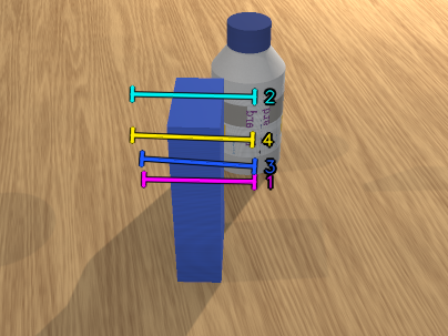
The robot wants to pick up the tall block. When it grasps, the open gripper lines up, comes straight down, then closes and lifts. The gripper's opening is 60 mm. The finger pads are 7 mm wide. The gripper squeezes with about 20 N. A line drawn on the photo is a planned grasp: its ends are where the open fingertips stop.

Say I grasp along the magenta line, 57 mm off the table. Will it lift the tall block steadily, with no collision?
Yes.
